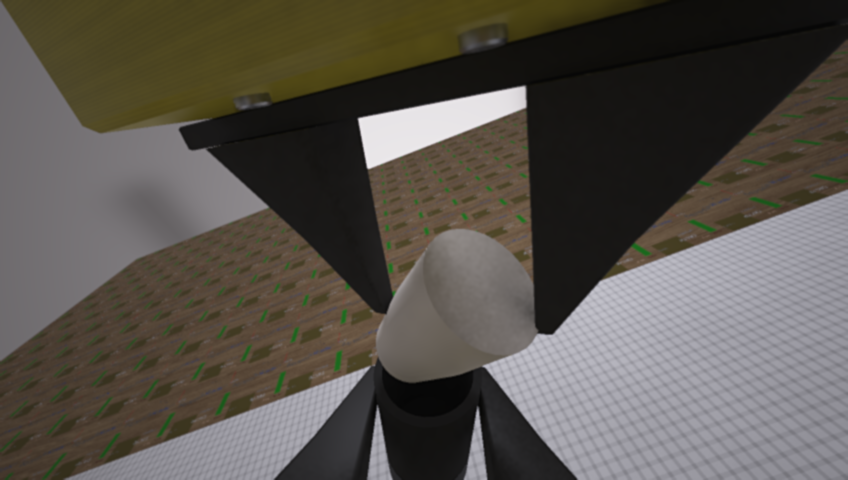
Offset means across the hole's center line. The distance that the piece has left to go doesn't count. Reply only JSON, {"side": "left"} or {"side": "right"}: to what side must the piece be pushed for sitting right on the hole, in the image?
{"side": "right"}
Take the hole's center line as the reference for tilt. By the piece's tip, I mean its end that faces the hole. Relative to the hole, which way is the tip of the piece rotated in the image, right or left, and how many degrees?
Left, 25 degrees
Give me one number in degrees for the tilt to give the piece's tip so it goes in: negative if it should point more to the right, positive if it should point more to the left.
-25°
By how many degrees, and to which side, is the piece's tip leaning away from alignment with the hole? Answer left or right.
25 degrees, left
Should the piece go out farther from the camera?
No
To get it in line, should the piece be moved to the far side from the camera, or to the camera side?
To the camera side, 5.2 mm.
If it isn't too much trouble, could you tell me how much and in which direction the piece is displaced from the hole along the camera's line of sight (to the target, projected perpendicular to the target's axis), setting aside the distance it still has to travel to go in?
5.2 mm away from the camera
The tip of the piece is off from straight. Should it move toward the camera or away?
toward
